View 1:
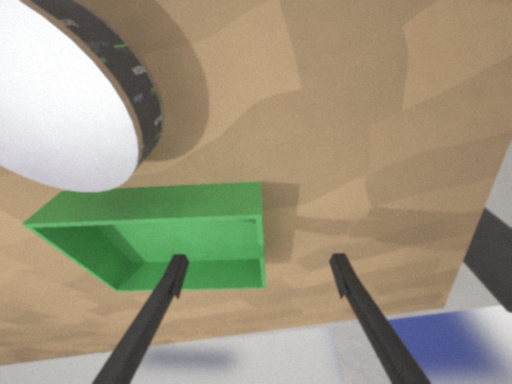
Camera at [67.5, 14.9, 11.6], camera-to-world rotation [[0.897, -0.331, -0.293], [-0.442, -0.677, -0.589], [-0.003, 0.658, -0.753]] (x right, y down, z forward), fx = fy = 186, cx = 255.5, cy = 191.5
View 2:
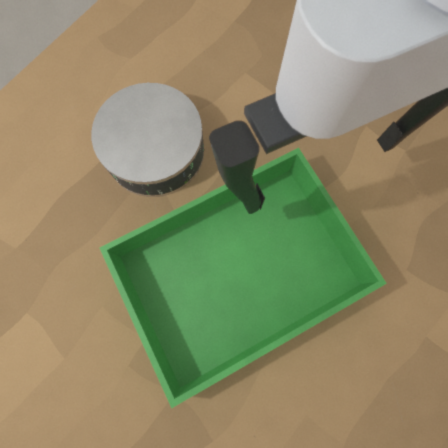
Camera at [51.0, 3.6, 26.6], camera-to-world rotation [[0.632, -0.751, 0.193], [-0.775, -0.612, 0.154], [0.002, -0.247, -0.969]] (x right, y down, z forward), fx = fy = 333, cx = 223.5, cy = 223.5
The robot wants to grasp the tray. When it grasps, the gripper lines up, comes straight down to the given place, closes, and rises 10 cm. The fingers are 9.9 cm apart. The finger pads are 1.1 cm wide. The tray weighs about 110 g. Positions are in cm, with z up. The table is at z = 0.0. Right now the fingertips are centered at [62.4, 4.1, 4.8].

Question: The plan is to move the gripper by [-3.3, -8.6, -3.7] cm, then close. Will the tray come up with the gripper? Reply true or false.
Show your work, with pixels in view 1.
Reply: Open fingertips: [222, 269] and [307, 268]
Their height above the table: 1.1 cm
Way in: a finger hits the tray at [218, 288].
Answer: false
